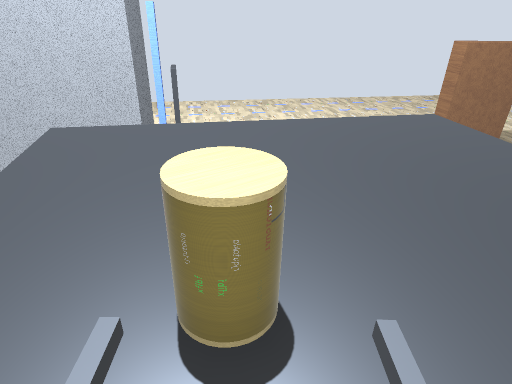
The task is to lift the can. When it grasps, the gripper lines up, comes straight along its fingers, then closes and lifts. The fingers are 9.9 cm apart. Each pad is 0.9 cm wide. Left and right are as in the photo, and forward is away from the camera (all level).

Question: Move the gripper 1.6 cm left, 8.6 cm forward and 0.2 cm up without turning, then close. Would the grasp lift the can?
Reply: Yes

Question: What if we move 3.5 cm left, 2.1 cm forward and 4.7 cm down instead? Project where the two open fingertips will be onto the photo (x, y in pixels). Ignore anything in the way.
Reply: (84, 354) and (277, 356)

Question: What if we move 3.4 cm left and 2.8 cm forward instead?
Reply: (70, 274) and (283, 277)

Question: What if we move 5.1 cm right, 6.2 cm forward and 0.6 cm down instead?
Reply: (253, 243) and (426, 245)

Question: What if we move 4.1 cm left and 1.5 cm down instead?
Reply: (27, 349) and (267, 351)
